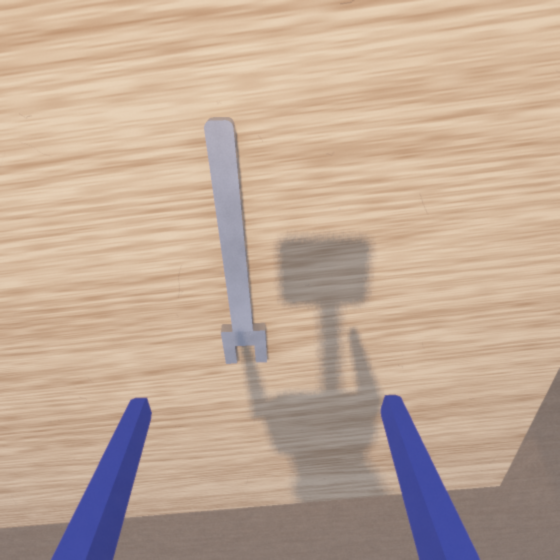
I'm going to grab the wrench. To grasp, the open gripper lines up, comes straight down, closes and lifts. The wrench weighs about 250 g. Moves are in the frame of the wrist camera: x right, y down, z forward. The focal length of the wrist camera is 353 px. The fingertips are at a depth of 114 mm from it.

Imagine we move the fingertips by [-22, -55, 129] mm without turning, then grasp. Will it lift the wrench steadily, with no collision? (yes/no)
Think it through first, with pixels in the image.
Open fingertips: [186, 258] and [295, 258]
Their height above the table: 7 mm
Way in: clear.
The fingers overlap it by 3 mm from their tips.
Width at the pads: 15 mm
Once gripped, the pads press on it head-on.
Weight: about 250 g
Center of mass: [237, 275], 15 mm horizontally from the middle of where it's gripped
The pads can hold that.
Answer: yes

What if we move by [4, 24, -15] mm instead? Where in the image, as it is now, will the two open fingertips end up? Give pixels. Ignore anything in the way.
[145, 512] and [412, 506]
